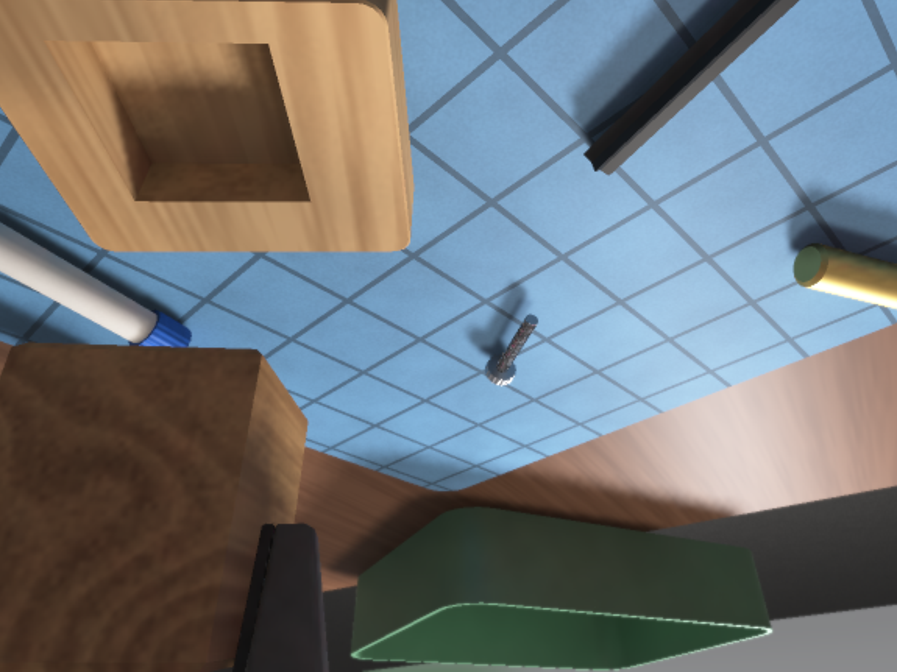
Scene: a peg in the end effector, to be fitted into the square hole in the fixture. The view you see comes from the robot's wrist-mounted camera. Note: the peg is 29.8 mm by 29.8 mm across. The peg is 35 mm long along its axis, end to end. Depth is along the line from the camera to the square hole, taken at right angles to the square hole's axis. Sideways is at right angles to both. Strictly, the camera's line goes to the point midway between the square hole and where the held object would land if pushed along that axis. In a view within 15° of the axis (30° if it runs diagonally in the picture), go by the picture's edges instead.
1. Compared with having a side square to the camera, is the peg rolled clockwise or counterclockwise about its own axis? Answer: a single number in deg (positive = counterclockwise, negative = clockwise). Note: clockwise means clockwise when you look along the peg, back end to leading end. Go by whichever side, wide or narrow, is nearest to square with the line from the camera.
23.2
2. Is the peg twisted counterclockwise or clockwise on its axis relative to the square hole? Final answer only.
clockwise
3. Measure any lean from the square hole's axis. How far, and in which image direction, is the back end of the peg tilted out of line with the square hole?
3.8° to the right
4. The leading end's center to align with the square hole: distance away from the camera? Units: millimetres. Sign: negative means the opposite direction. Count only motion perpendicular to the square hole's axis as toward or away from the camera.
-4.1
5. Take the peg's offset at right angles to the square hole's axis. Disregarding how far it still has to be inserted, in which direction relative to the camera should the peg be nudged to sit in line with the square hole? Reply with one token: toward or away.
toward
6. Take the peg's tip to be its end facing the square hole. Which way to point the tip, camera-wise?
Away from the camera.
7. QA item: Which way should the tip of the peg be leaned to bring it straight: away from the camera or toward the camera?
The tip should be leaned 10.1° away from the camera.
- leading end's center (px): (184, 382)
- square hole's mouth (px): (194, 131)
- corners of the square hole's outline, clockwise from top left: (43, 40), (268, 43), (310, 201), (134, 201)
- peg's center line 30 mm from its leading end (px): (129, 615)
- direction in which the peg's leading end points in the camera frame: [0.00, -0.89, 0.45]
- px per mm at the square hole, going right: 6.4
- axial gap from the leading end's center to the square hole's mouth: 45.6 mm
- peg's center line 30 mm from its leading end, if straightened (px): (115, 609)
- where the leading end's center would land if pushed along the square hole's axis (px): (248, 169)
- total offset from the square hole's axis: 11.2 mm
